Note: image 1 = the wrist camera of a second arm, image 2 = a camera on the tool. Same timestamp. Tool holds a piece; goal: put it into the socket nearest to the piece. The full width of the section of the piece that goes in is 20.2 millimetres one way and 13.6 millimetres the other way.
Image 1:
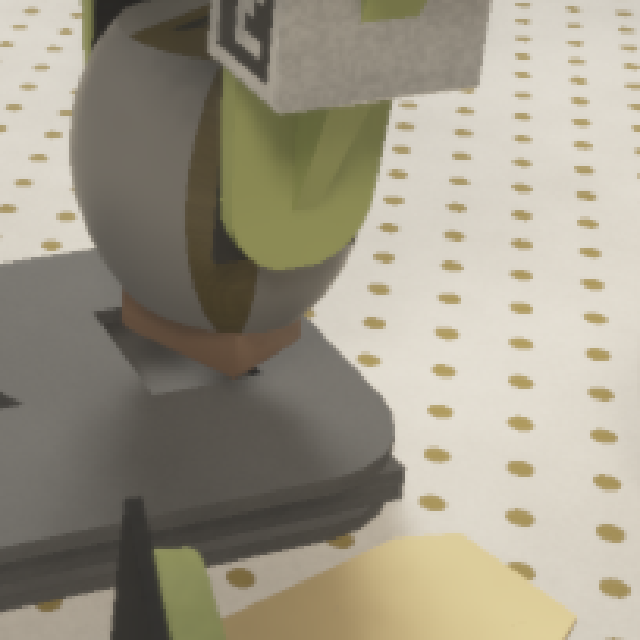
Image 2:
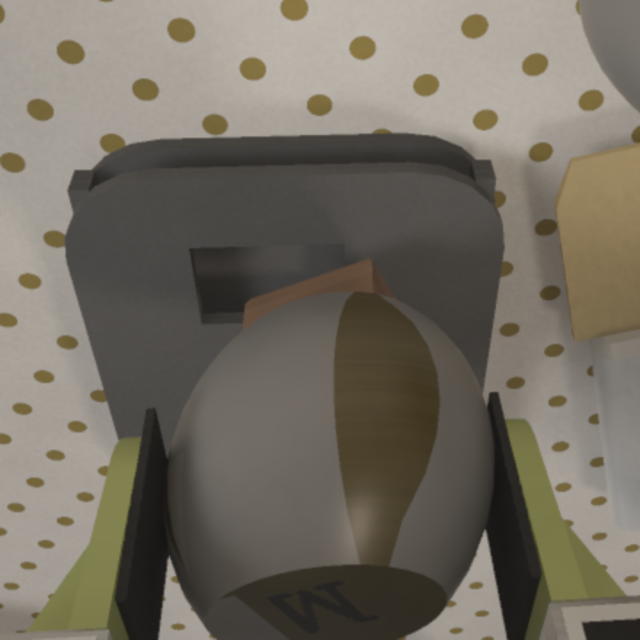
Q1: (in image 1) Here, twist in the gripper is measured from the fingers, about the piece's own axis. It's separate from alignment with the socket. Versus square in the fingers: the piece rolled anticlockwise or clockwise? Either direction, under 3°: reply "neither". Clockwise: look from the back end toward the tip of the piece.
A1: Anticlockwise
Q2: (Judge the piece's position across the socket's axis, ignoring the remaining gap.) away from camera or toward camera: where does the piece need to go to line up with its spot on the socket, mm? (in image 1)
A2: away from camera, 7 mm
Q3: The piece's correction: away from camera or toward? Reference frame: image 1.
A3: Away from the camera.
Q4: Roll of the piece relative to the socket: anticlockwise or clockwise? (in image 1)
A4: Anticlockwise
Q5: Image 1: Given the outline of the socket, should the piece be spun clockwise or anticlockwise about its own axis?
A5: Clockwise
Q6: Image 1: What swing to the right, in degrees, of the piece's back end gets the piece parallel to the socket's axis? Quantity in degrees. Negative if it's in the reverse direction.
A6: 2
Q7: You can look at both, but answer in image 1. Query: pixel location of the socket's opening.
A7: (174, 342)
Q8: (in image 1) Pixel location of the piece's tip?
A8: (210, 334)
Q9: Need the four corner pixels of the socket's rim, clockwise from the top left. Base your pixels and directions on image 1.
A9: (91, 312), (194, 294), (262, 374), (152, 395)
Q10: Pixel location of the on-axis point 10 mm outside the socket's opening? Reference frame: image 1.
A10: (177, 281)
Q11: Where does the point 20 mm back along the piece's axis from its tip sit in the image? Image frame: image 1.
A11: (212, 204)
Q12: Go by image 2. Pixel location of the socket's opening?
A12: (270, 285)
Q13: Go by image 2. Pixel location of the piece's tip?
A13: (328, 306)
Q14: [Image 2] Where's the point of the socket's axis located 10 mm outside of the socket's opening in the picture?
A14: (268, 333)
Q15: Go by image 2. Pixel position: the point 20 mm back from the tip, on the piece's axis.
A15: (326, 420)
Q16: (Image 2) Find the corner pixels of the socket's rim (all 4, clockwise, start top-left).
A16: (188, 248), (344, 243), (345, 319), (201, 324)
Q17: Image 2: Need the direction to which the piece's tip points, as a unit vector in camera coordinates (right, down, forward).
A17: [-0.02, -0.65, 0.76]
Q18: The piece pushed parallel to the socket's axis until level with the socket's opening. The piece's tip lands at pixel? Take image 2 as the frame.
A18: (327, 277)
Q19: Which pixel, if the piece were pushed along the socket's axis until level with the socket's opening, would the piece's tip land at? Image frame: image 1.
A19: (208, 372)
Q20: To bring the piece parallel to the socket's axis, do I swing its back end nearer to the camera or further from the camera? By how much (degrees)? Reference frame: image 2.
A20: 2° nearer
